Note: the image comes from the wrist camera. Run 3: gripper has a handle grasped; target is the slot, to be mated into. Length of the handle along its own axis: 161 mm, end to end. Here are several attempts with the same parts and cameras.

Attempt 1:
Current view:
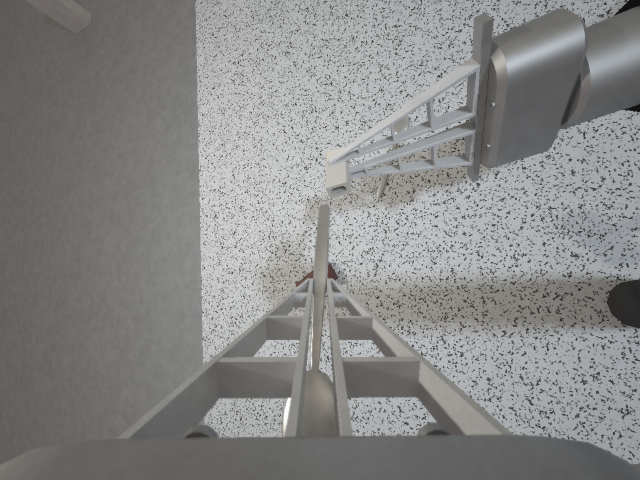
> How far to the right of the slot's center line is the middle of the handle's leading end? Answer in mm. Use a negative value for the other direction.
-11.5

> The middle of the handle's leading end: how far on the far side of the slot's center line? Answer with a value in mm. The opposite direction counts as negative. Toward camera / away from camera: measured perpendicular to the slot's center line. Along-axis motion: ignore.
2.4

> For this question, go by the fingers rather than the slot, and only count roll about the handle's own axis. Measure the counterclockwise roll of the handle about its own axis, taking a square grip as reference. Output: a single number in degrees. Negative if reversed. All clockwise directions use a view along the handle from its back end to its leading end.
6

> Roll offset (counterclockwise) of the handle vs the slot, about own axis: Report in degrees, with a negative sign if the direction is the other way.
-18

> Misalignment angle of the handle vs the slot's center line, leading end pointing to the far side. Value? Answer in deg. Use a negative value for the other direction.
1

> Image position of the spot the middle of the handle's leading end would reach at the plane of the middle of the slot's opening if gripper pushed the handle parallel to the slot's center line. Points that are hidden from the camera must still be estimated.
[324, 192]

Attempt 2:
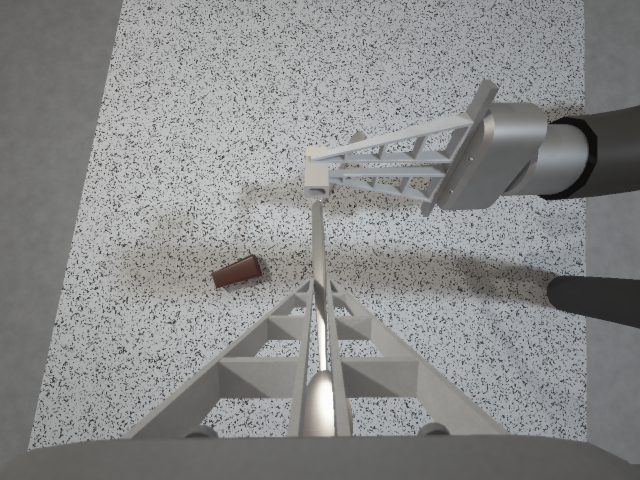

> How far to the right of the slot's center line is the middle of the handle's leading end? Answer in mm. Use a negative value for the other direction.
0.1

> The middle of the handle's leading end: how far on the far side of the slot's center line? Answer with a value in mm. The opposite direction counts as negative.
10.1

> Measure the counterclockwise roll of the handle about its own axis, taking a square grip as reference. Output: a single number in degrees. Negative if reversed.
28

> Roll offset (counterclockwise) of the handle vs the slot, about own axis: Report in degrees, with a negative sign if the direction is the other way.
28

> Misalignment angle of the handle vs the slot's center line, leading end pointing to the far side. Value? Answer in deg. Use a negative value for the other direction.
0

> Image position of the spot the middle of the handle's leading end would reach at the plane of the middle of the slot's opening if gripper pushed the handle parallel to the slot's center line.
[316, 201]

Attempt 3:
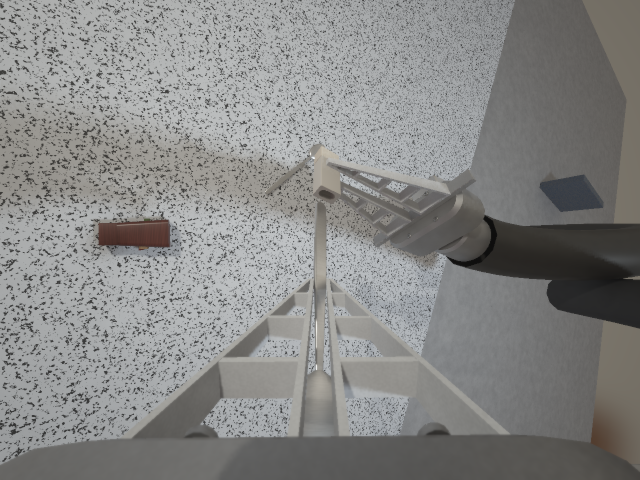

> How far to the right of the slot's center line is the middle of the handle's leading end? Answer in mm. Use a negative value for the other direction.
-5.0

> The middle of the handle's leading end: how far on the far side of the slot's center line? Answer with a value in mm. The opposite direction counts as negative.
7.6

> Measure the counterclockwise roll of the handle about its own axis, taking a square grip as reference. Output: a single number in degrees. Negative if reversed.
-31

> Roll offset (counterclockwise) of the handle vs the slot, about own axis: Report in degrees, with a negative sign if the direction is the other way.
1

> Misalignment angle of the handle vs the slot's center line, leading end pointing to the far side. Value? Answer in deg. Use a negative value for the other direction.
0

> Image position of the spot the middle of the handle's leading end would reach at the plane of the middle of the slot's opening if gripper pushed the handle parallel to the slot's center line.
[320, 202]
